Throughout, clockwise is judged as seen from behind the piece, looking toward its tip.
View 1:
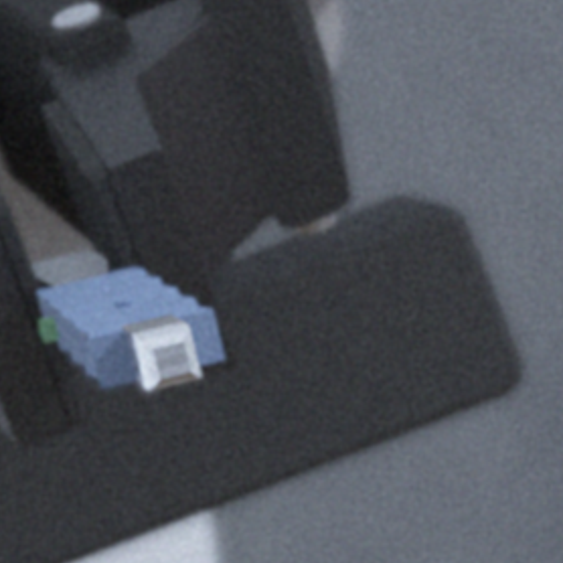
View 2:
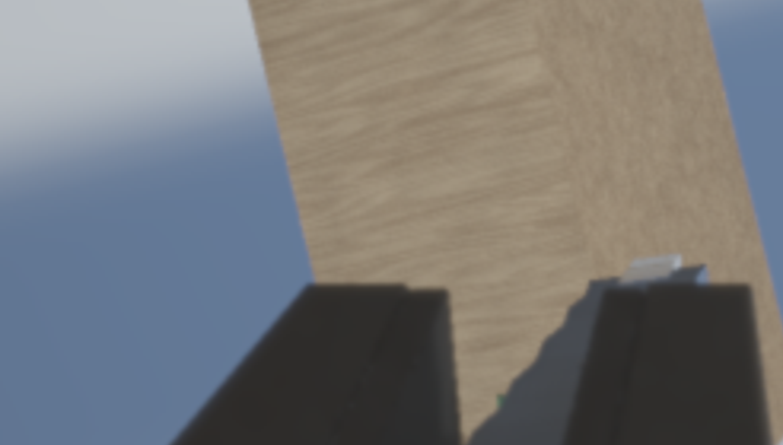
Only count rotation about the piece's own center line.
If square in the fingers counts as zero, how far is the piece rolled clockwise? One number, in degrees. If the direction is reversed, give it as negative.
-8
